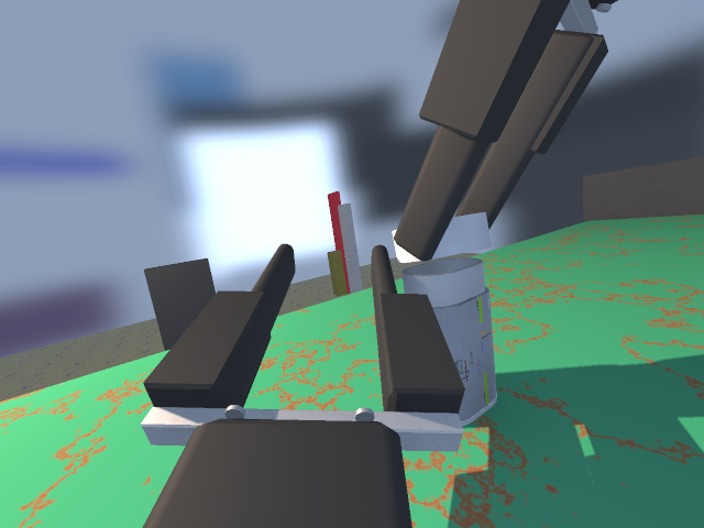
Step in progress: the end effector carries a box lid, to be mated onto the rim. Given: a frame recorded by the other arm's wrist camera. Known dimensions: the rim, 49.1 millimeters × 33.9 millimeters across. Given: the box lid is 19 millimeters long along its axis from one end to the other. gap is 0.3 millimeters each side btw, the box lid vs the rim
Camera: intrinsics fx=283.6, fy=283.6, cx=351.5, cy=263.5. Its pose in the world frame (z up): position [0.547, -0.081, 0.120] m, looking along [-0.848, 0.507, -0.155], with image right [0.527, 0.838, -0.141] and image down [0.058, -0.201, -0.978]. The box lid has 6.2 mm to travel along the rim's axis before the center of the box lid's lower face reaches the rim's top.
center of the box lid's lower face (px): [443, 254]
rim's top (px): [442, 265]
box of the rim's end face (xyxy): [402, 257, 482, 275]
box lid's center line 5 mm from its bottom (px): [441, 246]
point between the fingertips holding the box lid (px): [441, 241]
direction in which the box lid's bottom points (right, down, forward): [0.19, 0.98, 0.03]
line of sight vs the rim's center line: 79°
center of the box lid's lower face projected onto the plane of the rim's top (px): [444, 265]
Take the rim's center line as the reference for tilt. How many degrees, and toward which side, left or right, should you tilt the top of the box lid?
5 degrees, right
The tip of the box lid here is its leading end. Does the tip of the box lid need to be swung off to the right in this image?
No.
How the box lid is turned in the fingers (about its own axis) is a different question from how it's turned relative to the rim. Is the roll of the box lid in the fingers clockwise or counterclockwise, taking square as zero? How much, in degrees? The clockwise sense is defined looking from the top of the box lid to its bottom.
clockwise, 27°
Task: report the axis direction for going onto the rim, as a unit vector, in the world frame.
[0.00, 0.00, -1.00]
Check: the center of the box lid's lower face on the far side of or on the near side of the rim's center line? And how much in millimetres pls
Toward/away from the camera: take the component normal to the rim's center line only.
Can't tell exactly from this view: probably between 1.0 mm to the near side and 13.0 mm to the far side. I'd look again from closer, or from another side.
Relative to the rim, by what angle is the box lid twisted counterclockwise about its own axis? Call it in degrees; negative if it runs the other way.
-15
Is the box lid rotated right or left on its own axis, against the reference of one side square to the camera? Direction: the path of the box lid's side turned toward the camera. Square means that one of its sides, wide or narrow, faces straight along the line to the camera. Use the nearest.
right
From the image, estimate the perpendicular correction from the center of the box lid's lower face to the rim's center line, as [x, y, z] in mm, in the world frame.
[0.4, -2.5, 0.0]
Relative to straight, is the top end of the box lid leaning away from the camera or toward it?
It leans 6 degrees away from the camera.
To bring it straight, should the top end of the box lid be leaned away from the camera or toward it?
Lean it 6 degrees toward the camera.
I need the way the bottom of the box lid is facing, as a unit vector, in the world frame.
[0.13, -0.02, -0.99]
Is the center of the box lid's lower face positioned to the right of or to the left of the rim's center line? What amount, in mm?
right, 1.3 mm
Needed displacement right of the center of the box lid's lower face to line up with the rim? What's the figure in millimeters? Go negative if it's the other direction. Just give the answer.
-1.3
